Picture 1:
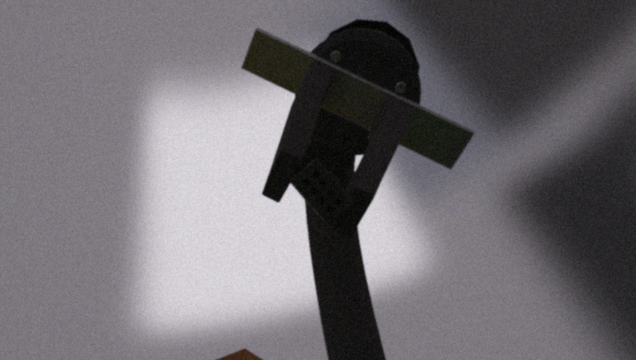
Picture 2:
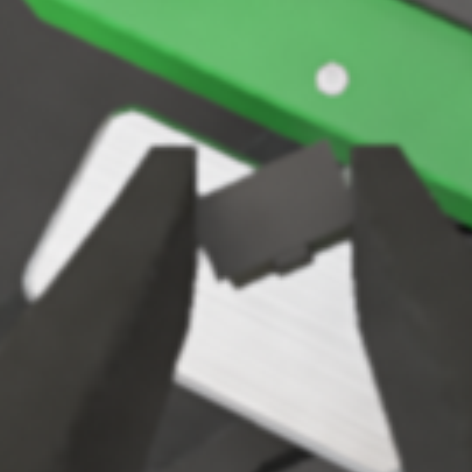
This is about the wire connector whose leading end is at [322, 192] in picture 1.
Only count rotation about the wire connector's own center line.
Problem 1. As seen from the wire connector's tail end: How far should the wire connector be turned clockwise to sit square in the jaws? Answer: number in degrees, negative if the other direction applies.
24

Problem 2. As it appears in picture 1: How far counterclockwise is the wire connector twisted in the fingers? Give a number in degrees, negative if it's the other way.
-24

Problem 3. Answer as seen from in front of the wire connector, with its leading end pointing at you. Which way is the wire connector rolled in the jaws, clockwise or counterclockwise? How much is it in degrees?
24° clockwise

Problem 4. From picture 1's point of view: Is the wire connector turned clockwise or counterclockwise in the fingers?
Clockwise
